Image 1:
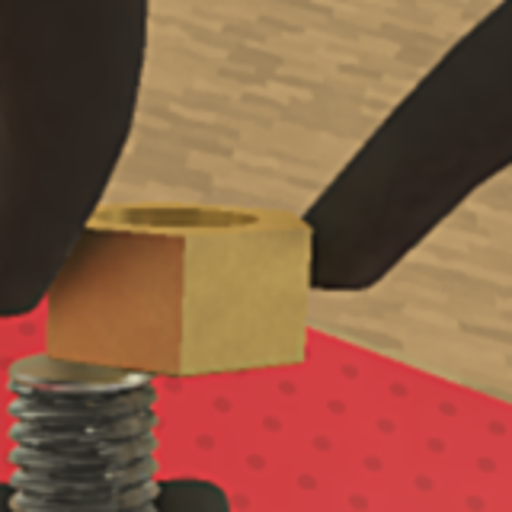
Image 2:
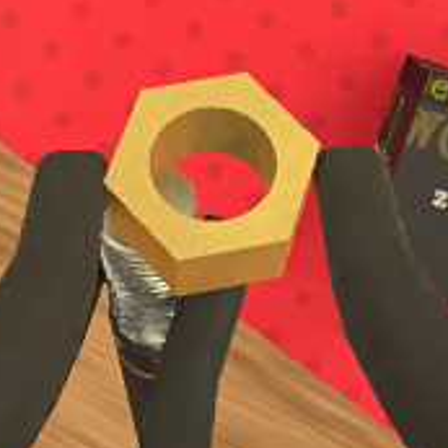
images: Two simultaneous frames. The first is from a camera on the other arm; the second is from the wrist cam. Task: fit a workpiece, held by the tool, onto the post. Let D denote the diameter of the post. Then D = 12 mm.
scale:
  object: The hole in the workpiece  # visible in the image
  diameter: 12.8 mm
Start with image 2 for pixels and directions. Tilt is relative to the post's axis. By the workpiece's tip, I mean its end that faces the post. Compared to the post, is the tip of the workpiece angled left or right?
Left.
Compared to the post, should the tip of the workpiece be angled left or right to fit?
Right.
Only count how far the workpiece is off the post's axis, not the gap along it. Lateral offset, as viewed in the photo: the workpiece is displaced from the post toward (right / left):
Right
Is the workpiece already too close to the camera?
Yes
